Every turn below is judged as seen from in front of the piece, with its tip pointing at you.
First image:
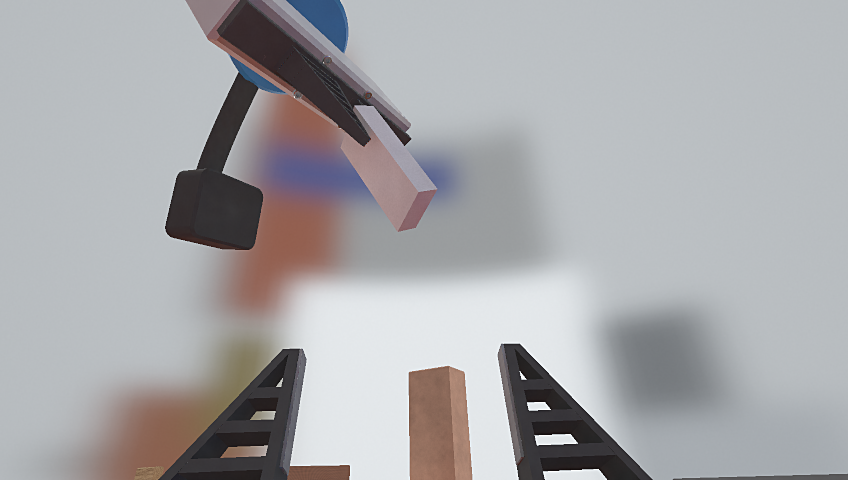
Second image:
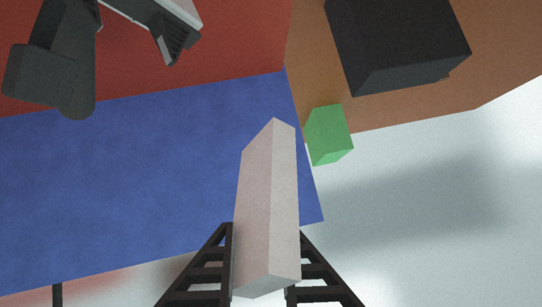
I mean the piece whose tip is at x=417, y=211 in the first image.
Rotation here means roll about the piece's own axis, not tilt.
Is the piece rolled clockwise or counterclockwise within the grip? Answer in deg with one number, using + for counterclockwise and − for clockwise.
+32
